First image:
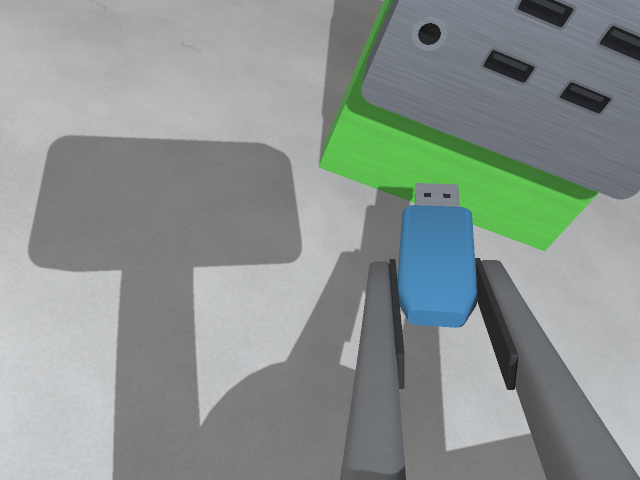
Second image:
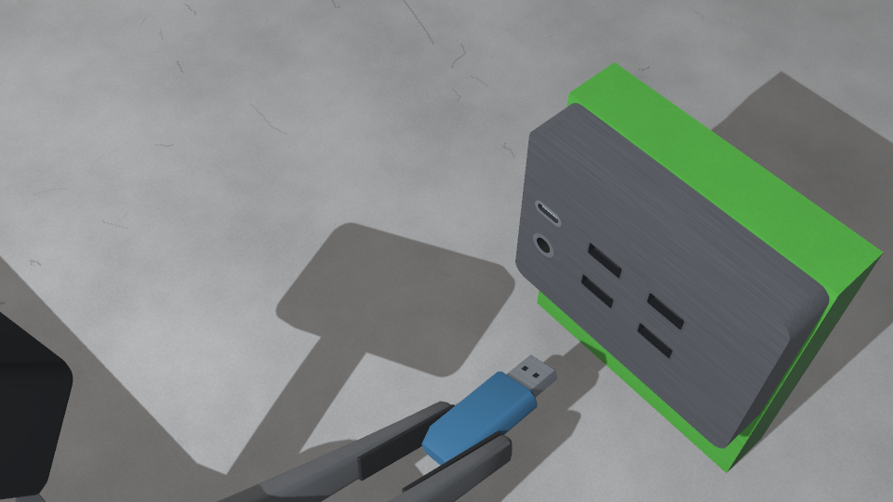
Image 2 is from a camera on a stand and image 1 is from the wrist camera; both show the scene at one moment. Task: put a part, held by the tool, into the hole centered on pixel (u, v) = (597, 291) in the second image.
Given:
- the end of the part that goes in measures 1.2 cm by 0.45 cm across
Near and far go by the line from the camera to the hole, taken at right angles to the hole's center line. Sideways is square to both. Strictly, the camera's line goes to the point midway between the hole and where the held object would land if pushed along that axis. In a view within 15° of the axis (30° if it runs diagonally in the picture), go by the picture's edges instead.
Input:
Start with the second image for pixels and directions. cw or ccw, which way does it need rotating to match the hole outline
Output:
cw

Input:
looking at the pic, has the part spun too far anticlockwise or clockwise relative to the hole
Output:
anticlockwise

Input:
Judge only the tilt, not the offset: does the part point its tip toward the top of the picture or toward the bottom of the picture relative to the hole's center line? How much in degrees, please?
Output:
0°

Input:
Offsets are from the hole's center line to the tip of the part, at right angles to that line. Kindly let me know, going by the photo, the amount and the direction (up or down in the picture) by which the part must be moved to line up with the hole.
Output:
Up, 8 mm

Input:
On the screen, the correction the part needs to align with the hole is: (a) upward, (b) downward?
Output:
(a) upward

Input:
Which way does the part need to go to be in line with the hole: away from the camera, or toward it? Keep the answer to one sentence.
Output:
It needs to go toward the camera.
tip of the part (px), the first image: [436, 189]
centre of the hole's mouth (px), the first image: [508, 66]
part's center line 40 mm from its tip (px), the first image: [436, 292]
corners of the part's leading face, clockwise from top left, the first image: [415, 182], [458, 183], [457, 196], [415, 194]
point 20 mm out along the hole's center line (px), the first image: [516, 104]
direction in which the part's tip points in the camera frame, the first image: [0.15, -0.68, 0.72]
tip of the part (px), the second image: [544, 366]
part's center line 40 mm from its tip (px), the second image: [453, 441]
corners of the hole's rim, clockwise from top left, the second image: [583, 273], [613, 299], [611, 308], [581, 283]
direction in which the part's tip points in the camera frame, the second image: [0.75, -0.54, 0.39]
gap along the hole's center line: 15 mm
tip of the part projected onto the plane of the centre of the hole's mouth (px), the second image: [575, 340]
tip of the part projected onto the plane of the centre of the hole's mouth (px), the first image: [436, 159]

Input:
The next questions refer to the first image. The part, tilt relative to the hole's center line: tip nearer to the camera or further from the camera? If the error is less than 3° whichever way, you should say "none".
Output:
none

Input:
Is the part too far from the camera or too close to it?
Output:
Too far from the camera, by 27 mm.

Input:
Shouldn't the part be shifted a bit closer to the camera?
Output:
Yes
